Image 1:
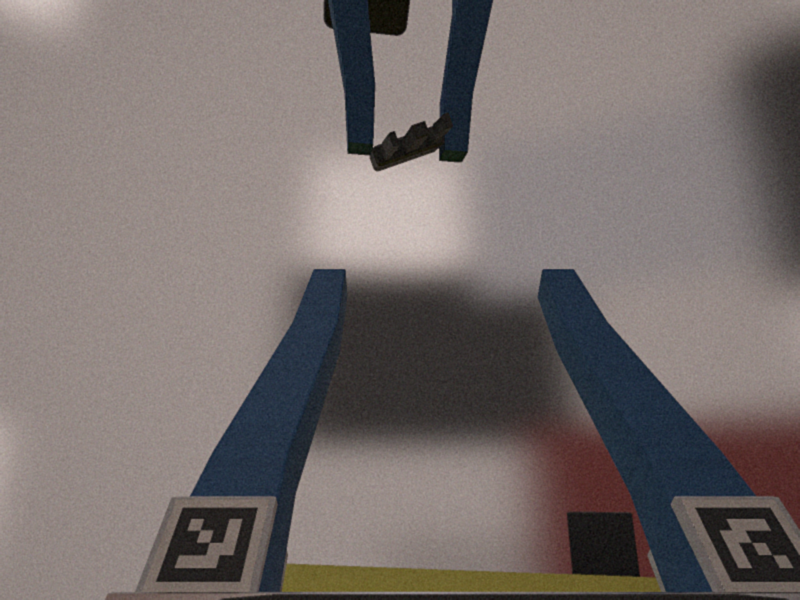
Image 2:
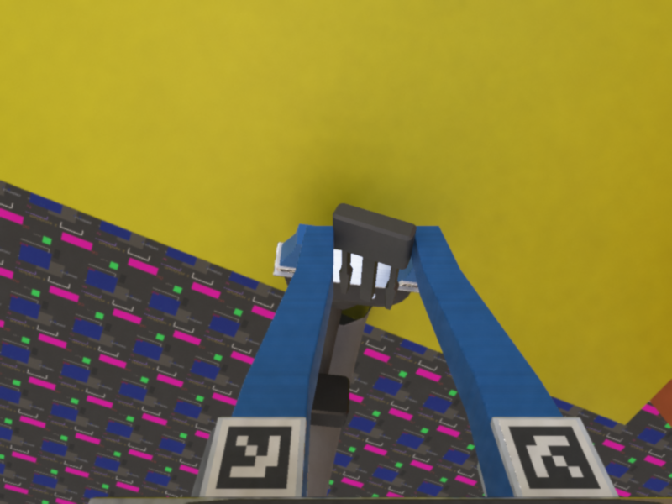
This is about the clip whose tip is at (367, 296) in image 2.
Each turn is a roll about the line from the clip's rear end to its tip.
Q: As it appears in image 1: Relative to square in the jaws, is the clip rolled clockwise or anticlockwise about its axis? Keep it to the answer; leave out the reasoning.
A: Anticlockwise
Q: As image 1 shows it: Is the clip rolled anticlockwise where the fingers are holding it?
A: Yes
